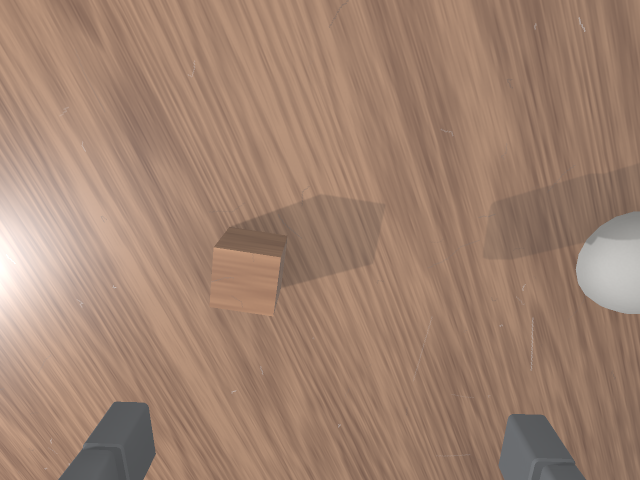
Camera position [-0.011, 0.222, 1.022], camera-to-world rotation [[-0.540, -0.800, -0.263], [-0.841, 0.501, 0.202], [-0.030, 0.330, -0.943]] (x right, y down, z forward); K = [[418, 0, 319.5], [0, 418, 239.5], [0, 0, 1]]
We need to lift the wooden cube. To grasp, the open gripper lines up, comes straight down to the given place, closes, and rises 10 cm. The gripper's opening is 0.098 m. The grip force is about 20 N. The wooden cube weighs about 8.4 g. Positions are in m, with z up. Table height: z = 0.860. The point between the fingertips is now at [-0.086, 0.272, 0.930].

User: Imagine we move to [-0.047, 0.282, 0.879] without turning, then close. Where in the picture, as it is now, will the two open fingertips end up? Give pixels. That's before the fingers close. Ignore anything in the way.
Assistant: [120, 266] and [380, 272]

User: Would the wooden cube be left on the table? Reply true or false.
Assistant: false

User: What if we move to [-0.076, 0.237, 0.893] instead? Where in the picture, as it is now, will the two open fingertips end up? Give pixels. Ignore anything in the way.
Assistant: [254, 287] and [544, 294]

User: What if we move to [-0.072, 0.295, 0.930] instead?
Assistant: [58, 427] and [403, 438]

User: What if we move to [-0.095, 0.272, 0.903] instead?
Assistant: [200, 388] and [483, 397]
